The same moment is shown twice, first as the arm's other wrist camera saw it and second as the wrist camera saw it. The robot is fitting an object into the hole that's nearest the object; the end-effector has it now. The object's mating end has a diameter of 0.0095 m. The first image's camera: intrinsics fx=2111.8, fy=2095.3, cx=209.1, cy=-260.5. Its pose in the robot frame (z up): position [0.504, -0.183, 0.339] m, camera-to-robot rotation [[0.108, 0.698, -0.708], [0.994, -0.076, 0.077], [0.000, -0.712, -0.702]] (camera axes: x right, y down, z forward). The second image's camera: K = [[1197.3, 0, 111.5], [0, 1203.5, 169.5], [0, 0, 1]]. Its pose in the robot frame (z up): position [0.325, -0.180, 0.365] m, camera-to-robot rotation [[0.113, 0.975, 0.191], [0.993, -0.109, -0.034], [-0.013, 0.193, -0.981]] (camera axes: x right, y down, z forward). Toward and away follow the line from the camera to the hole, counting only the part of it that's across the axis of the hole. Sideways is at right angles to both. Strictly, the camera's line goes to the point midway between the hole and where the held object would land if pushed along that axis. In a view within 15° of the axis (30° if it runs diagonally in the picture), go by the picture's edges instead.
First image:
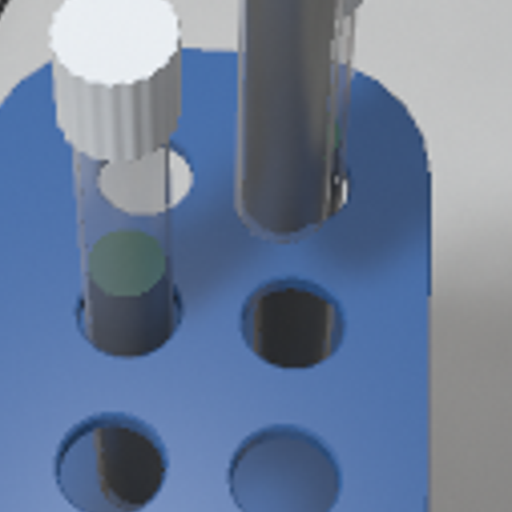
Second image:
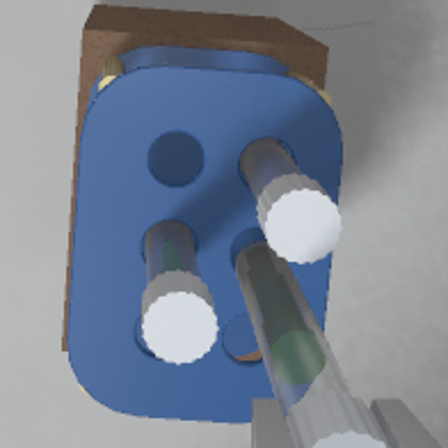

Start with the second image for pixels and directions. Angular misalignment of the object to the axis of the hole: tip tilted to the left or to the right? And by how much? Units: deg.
0.0°
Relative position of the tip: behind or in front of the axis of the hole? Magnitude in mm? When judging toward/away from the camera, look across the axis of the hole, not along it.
In front, 3 mm
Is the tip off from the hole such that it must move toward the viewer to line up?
No
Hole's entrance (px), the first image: (293, 321)
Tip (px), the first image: (282, 207)
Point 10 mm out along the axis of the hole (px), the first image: (296, 271)
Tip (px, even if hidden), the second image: (260, 264)
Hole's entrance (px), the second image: (258, 254)
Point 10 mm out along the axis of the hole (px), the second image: (264, 268)
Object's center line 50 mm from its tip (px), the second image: (299, 361)
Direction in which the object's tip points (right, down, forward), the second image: [0.01, -0.19, 0.98]
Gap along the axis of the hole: 18 mm
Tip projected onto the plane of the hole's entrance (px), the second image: (250, 240)
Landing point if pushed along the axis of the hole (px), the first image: (278, 298)
